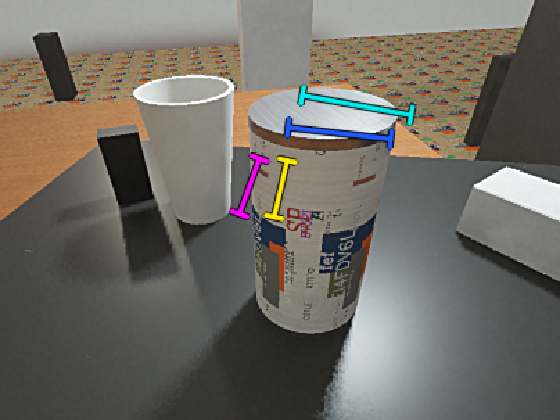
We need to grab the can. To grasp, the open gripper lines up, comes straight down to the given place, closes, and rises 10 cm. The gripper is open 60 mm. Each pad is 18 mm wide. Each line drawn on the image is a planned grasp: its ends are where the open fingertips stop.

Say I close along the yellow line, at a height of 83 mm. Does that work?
No
